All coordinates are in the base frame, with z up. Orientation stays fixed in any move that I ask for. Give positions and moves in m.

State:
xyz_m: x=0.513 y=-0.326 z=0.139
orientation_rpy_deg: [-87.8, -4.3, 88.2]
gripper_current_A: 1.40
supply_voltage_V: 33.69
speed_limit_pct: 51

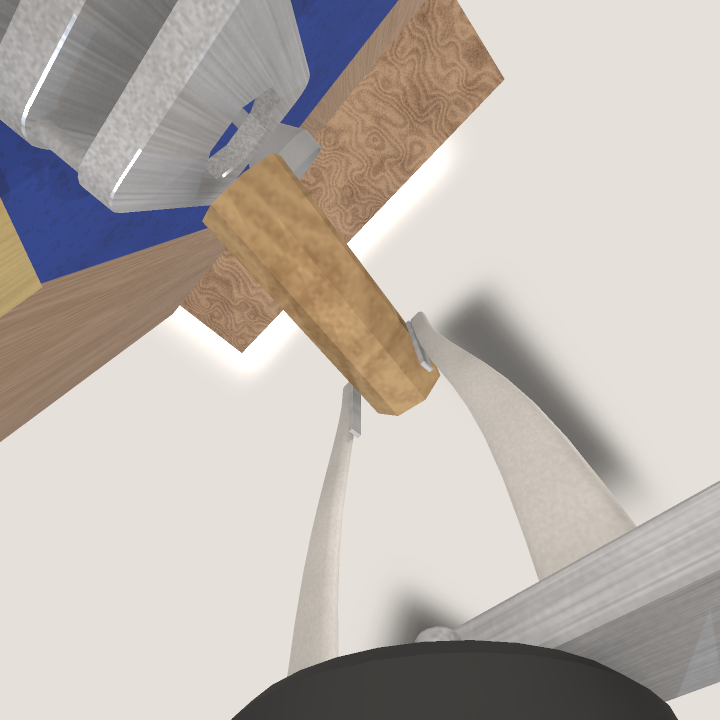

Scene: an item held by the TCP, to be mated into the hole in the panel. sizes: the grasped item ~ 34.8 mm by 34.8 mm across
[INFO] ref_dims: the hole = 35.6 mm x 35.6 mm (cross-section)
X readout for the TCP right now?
0.513 m
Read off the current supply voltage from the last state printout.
33.69 V
